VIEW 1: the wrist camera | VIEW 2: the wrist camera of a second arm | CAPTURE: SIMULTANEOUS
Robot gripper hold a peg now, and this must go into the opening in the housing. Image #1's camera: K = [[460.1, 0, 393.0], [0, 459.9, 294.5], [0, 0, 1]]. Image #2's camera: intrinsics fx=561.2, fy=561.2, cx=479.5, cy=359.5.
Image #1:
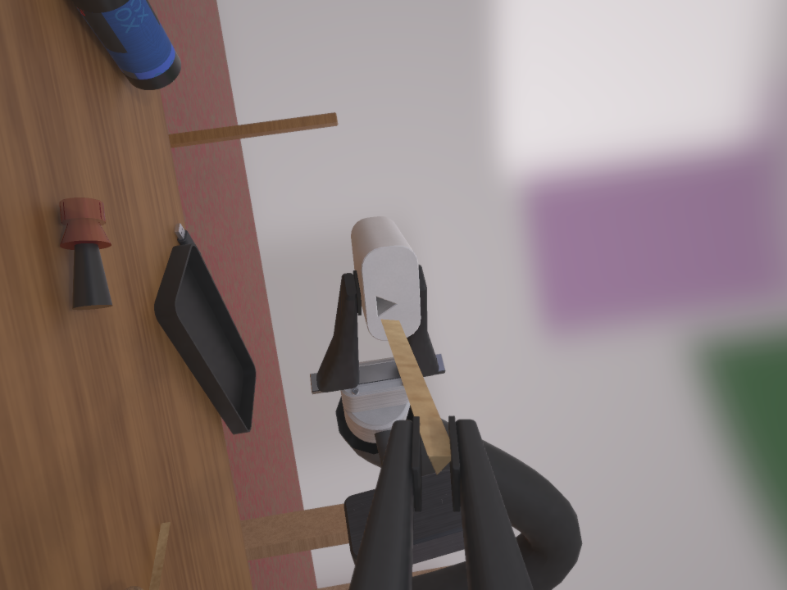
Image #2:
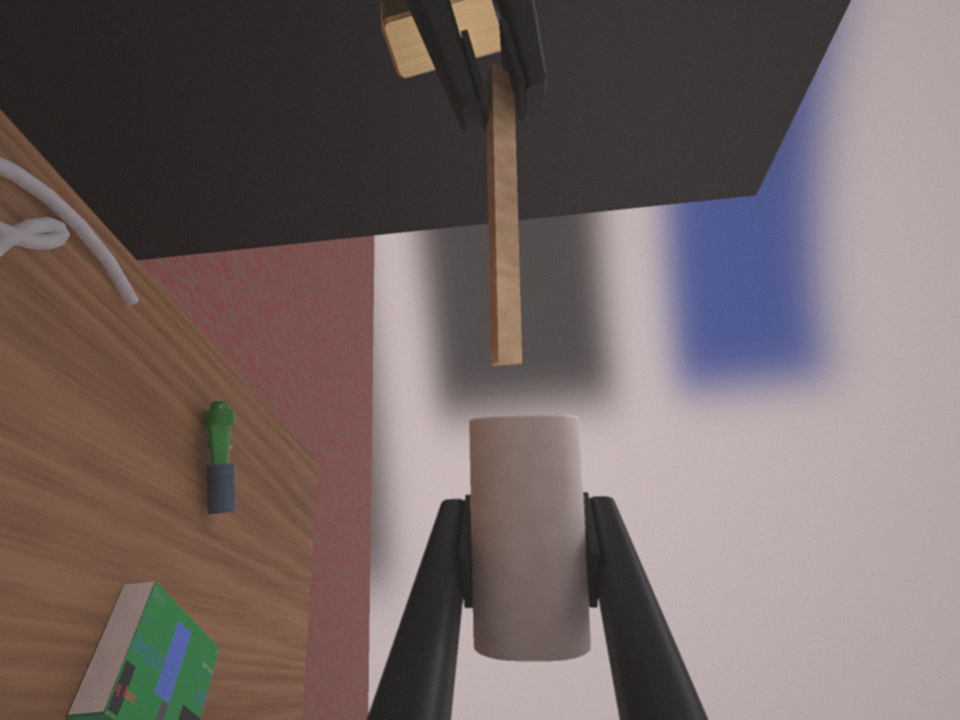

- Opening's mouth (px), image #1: [383, 306]
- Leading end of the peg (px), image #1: [388, 324]
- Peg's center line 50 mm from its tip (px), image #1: [418, 404]
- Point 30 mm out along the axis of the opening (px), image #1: [396, 342]
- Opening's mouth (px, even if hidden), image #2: [506, 421]
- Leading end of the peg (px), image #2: [504, 363]
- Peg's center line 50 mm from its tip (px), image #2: [499, 158]
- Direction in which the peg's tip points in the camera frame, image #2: [0.02, 0.98, -0.17]
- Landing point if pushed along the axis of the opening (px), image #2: [505, 420]
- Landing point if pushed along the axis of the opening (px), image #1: [383, 309]

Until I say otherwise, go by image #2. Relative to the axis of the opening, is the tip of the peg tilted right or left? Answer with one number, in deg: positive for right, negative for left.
0

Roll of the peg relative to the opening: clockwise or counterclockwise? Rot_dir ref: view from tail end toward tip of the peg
Counterclockwise

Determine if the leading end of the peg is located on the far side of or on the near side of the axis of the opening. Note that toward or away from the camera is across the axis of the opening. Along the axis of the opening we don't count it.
Near side

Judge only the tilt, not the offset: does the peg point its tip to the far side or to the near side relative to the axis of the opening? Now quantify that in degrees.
0°
